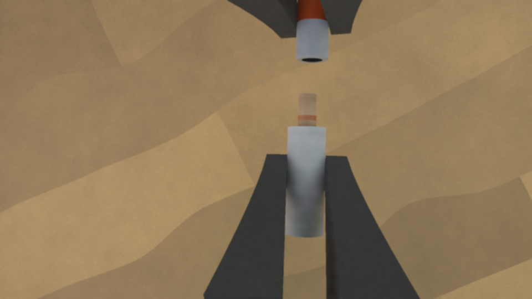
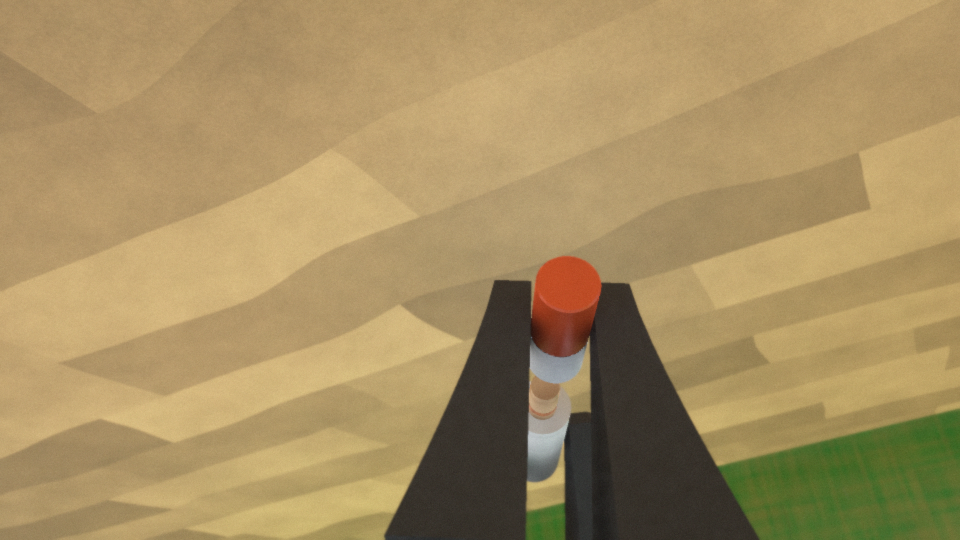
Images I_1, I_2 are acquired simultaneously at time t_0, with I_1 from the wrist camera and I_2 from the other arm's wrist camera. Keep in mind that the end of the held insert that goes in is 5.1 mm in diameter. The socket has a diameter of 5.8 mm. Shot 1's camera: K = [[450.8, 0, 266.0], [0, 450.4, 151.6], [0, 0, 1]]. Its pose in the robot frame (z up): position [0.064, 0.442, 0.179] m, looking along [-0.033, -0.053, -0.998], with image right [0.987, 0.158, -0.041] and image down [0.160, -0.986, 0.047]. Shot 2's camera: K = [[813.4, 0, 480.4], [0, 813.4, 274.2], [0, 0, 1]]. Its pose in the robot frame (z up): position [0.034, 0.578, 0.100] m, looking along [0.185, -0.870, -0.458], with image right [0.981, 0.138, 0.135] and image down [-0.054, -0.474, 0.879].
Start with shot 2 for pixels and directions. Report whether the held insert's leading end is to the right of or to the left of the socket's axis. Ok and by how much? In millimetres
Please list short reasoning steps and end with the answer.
Tip at (545, 386), socket at (554, 358)
Gap along the axis ≈ 9.5 mm
Pushed straight in, it lands at (549, 363)
Its miss has a component of 4.3 px left
Scale that way ≈ 6.38 px/mm
Offset = 4.3 / 6.38 = 0.7 mm
=> left, 0.7 mm
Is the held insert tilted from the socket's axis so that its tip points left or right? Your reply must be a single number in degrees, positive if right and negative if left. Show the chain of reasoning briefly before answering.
Tip at (545, 386)
30 mm back along its center line: (535, 445)
If it were straight, that would be at (535, 445)
The difference has a component of 0.6 px right
At about 5.05 px/mm, that's 0.6 / 5.05 = 0.1 mm
Its rear end leans asin(0.1 / 30) = 0° that way
=> 0
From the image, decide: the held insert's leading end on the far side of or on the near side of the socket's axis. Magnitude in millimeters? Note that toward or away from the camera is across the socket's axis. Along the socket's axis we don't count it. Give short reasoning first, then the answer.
Shot 2: tip at (545, 386), socket at (554, 358)
Shot 1: tip at (307, 94), socket at (311, 60)
Let g be the gap along the axis, d the offset away from shot 2's camera, and s the offset to the right in shot 2
s ≈ -0.7 mm
In shot 2 it looks 4.8 mm out along the axis: 0.42 g - 0.91 d - 0.01 s = 4.8
In shot 1 it looks 9.1 mm out along the axis: 0.98 g + 0.2 d - 0.06 s = 9.1
Solving: g = 9.4 mm, d = -0.9 mm
=> near side, 0.9 mm
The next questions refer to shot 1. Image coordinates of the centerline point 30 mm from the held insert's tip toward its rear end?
(305, 204)
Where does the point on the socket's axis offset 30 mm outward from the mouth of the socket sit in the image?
(309, 169)
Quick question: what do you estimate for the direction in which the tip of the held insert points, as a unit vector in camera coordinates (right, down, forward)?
[0.02, -1.00, 0.01]
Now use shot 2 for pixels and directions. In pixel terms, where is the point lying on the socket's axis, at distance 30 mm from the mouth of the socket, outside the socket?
(542, 424)
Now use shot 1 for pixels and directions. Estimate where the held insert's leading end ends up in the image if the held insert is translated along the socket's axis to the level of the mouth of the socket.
(308, 59)
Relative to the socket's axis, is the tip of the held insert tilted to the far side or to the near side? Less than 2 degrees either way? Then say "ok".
ok
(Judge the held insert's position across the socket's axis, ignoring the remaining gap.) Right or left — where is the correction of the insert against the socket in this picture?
Right
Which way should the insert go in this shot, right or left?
It should go right.
